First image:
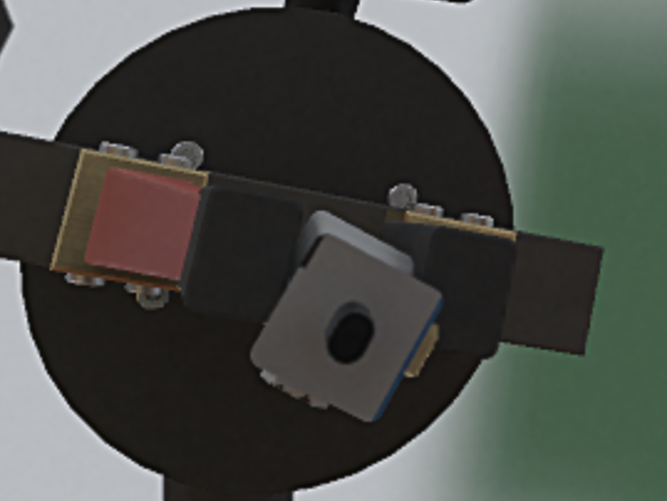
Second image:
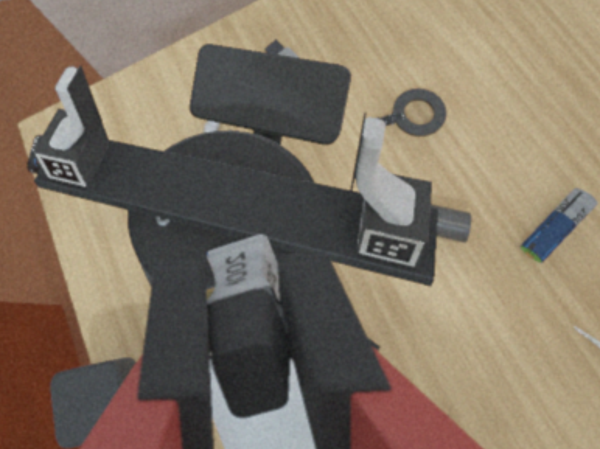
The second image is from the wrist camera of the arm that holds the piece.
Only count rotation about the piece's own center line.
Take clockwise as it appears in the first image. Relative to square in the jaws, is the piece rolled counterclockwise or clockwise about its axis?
clockwise

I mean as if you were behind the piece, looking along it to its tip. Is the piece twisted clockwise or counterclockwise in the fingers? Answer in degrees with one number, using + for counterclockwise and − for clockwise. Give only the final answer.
17

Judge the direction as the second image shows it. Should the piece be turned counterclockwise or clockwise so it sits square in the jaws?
clockwise

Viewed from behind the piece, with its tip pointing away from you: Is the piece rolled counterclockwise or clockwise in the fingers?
counterclockwise
